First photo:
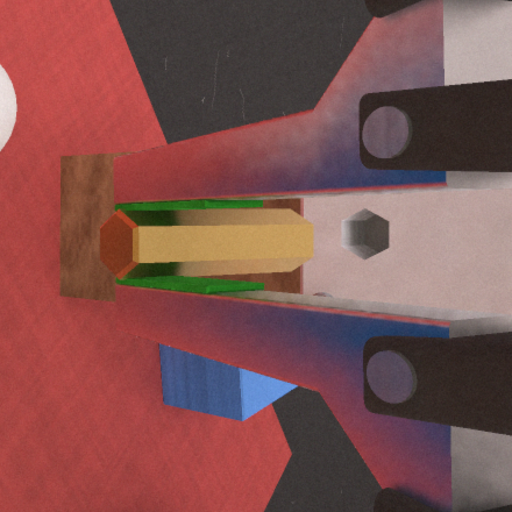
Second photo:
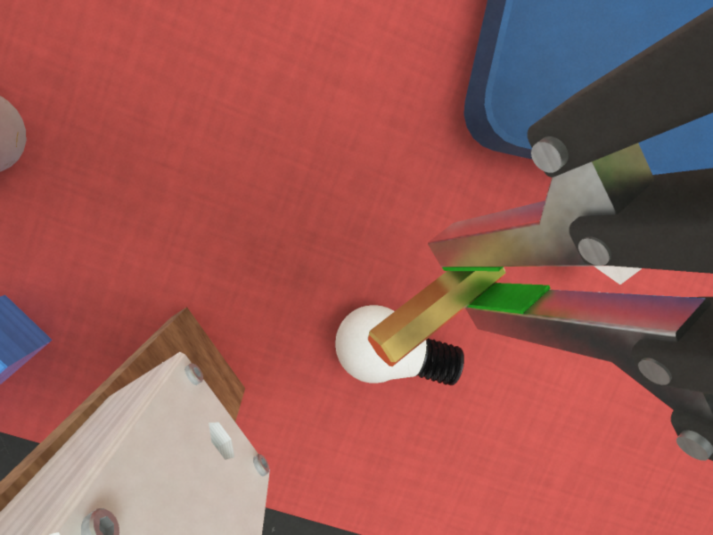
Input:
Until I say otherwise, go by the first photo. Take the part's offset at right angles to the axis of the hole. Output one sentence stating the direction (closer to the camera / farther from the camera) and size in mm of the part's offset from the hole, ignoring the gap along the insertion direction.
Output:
The part is 4.8 mm closer to the camera.
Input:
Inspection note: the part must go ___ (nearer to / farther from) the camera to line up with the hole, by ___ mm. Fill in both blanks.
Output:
Farther from, 4.8 mm
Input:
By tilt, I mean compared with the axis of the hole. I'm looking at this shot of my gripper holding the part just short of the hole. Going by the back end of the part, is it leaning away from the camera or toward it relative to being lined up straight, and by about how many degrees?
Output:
Away from the camera, 16°
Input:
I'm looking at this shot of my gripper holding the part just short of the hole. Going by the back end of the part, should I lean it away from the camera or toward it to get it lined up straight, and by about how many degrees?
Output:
Toward the camera, 16°
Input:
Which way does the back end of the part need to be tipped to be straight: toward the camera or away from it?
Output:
The back end needs to be tipped toward the camera.
